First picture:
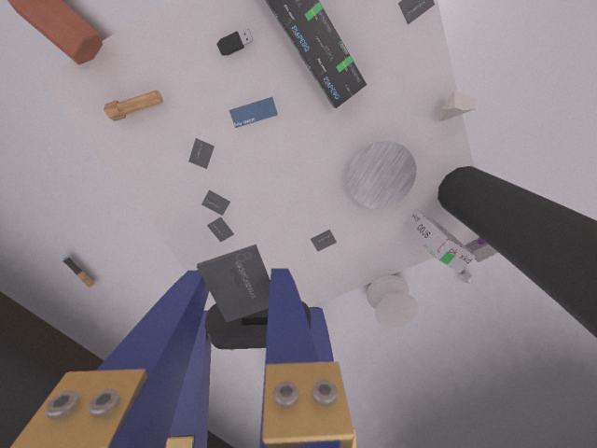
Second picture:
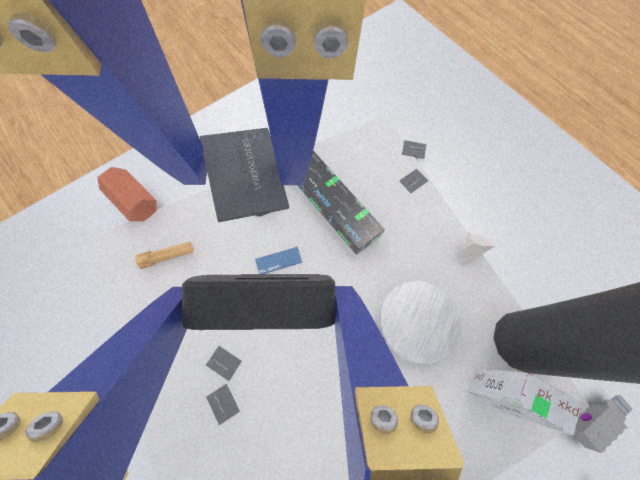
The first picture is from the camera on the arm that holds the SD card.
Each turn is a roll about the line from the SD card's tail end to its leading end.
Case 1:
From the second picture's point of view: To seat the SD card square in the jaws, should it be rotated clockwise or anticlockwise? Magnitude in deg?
Anticlockwise, 9 degrees

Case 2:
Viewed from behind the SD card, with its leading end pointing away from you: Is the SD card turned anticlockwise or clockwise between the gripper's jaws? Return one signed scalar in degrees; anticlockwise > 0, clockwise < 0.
+9

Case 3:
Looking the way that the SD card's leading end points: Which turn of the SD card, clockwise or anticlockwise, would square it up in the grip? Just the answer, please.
Clockwise

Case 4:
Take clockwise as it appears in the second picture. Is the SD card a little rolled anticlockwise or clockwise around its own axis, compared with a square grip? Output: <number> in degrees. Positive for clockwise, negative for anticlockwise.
+9
